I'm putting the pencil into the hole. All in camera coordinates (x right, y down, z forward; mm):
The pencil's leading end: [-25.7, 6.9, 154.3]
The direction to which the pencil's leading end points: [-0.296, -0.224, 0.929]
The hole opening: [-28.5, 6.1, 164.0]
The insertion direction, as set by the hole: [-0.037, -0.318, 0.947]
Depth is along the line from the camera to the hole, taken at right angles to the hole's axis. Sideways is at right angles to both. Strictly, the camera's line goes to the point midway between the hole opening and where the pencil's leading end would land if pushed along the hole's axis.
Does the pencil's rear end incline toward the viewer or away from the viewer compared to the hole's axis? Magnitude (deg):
Toward, 10 degrees

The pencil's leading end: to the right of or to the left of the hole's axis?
Right

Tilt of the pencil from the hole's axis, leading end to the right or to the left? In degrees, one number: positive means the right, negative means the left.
-12

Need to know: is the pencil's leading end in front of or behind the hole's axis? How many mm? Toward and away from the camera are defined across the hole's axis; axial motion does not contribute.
In front, 3 mm
